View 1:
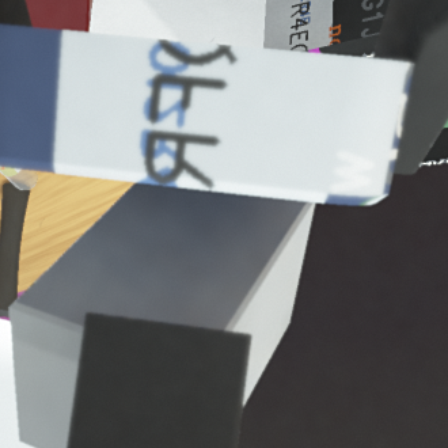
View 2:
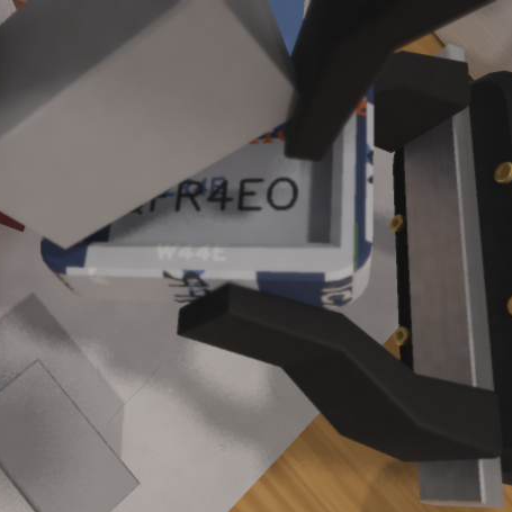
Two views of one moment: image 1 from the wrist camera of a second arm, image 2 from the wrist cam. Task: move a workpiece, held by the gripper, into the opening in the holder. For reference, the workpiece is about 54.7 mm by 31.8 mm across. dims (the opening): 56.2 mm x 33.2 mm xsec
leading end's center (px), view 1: [178, 243]
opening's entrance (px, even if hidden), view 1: [192, 156]
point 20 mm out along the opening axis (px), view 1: [178, 277]
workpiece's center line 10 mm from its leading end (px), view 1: [174, 290]
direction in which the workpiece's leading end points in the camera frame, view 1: [0.03, -0.77, -0.63]
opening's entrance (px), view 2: [193, 170]
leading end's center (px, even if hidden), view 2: [163, 128]
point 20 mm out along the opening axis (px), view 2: [173, 115]
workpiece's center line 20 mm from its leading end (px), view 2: [99, 71]
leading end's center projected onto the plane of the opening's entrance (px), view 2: [179, 167]
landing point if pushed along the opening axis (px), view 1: [188, 153]

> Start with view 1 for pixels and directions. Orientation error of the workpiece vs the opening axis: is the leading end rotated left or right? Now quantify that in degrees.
1.2° left

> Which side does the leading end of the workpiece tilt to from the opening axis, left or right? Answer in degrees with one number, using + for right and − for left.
-1.2

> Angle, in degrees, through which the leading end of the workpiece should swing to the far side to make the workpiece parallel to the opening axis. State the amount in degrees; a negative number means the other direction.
21.7

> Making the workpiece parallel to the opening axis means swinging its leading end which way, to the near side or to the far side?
far side

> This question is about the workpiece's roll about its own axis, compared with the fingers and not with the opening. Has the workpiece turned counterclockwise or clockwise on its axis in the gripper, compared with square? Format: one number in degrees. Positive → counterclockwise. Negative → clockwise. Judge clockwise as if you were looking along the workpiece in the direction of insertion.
18.6

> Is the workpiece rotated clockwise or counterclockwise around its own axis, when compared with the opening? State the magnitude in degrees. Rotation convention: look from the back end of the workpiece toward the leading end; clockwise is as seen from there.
18.3° counterclockwise

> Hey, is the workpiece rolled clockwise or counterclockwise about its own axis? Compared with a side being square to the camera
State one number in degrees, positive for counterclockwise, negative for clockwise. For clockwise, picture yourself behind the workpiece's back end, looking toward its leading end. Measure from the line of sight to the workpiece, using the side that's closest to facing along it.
21.2

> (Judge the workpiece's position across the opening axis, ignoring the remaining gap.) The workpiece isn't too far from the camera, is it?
Yes, it is.

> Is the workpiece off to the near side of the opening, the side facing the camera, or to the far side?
far

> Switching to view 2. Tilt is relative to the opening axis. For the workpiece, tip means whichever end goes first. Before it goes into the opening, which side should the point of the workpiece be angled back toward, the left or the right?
It should be angled back toward the left.

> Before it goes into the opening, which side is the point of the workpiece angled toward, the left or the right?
It's angled toward the right.
